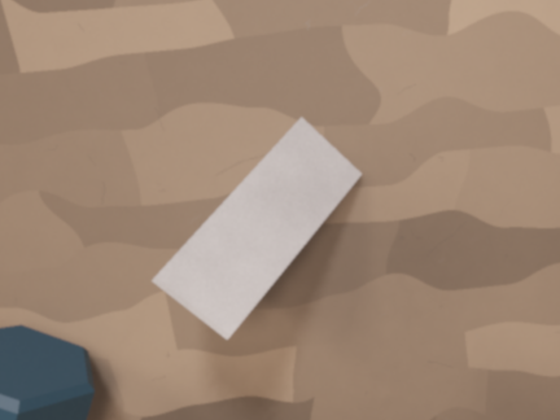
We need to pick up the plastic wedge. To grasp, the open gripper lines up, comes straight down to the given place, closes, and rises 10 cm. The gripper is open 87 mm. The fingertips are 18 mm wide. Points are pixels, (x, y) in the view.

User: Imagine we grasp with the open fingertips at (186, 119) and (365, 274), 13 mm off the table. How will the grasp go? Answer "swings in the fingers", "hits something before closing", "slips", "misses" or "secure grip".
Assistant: secure grip
